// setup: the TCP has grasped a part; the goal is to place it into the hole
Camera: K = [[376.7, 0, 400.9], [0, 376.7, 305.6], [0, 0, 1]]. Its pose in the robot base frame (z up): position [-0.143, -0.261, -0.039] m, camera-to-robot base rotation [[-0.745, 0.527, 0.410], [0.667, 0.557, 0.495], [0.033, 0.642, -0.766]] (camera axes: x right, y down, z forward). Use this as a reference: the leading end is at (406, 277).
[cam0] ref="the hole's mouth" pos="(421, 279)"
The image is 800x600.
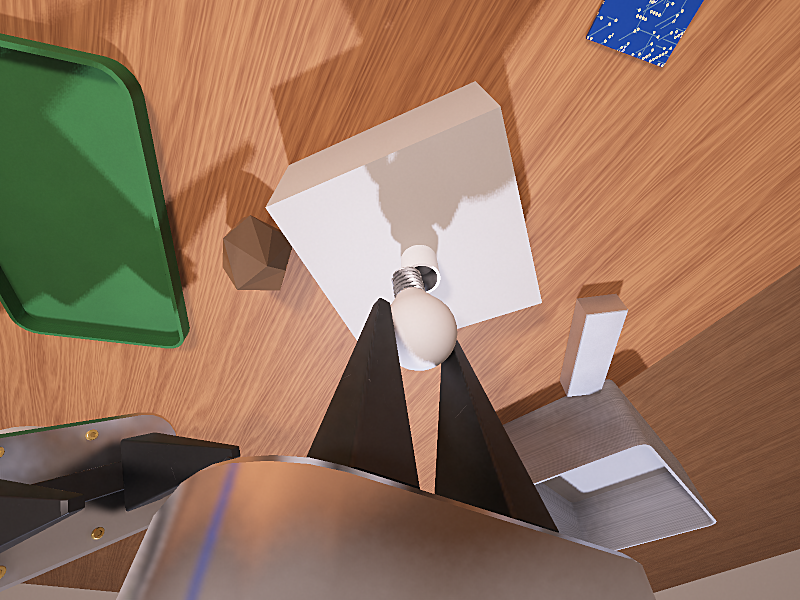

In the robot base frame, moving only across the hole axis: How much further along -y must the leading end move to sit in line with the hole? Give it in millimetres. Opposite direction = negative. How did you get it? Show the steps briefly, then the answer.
Move right ≈ 6.9 mm, along [-0.81, 0.59, 0.00]
Move to the far side ≈ 4.0 mm, along [0.59, 0.81, 0.00]
y: 6.9 × 0.59 + 4.0 × 0.81 = 7.3 mm
So: -7.3

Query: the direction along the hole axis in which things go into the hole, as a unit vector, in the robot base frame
[0.00, 0.00, -1.00]

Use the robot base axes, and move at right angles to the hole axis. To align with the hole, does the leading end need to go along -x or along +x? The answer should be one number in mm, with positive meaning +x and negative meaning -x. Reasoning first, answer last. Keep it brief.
Move right ≈ 6.9 mm, along [-0.81, 0.59, 0.00]
Move to the far side ≈ 4.0 mm, along [0.59, 0.81, 0.00]
x: 6.9 × -0.81 + 4.0 × 0.59 = -3.2 mm
So: -3.2

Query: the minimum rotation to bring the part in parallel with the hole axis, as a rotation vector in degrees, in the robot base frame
[10, 0, 0]

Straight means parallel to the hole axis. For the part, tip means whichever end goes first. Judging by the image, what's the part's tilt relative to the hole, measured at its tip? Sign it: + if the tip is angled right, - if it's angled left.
-6°

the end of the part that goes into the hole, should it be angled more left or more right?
right

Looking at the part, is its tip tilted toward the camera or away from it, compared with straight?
toward

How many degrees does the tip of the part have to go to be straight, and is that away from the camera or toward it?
9°, away from the camera

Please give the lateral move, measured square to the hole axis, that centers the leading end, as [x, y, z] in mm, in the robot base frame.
[-3.2, 7.3, 0.0]

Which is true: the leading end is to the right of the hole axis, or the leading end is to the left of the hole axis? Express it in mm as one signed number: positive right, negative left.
-6.9

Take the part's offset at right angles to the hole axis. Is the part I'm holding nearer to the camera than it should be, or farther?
It's nearer than it should be.

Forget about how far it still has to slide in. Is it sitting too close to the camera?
Yes

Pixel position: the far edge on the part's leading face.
(407, 287)

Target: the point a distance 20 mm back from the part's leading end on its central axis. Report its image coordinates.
(413, 309)

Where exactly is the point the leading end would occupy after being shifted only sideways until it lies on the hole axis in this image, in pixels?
(421, 282)

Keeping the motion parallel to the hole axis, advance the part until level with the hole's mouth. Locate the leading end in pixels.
(405, 274)

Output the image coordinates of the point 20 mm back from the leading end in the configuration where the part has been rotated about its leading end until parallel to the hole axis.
(408, 305)

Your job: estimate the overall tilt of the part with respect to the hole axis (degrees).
10°
